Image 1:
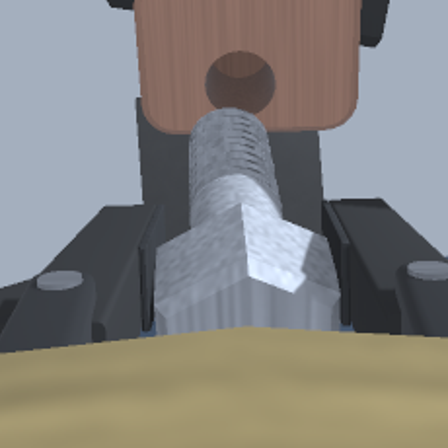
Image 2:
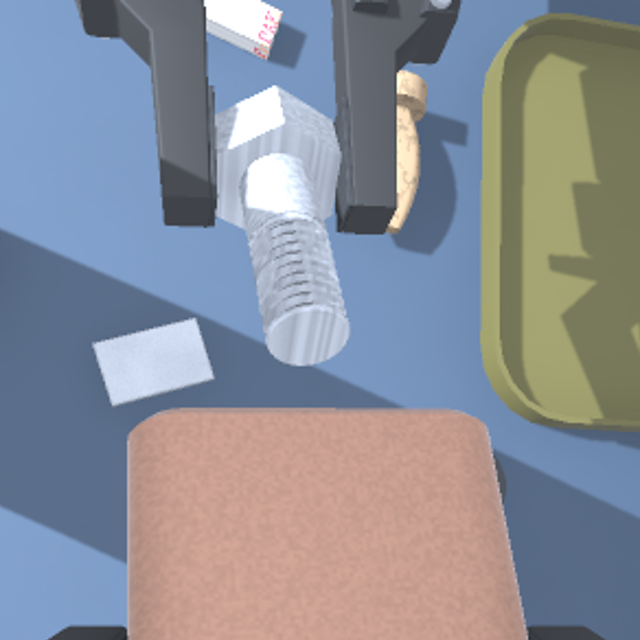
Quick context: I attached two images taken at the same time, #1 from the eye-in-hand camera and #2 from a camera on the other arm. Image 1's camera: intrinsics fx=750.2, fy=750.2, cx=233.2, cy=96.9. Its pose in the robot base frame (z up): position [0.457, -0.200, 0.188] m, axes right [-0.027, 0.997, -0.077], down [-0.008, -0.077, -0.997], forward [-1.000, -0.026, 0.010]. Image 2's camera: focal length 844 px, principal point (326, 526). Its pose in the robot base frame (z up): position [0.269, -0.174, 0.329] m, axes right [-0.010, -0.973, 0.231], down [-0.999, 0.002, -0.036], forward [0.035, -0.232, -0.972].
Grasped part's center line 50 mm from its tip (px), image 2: (271, 158)
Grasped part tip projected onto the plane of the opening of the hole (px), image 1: (228, 88)
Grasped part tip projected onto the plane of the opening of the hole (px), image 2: (324, 489)
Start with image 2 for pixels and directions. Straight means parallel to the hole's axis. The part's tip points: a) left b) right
b
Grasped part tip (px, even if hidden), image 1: (227, 140)
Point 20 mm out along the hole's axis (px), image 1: (241, 116)
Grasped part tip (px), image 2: (308, 339)
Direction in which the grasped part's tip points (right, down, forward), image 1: [-0.06, -0.46, 0.89]
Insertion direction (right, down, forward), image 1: [0.00, -0.36, 0.93]
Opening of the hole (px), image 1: (240, 84)
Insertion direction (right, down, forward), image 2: [0.09, 0.92, -0.39]
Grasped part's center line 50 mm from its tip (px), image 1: (247, 323)
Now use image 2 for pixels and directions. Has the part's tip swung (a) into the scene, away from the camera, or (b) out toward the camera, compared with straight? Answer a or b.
b
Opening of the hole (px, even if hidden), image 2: (308, 488)
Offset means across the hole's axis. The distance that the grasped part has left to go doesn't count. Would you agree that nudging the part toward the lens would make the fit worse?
No
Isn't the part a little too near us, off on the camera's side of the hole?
No
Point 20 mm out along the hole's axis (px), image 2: (298, 385)
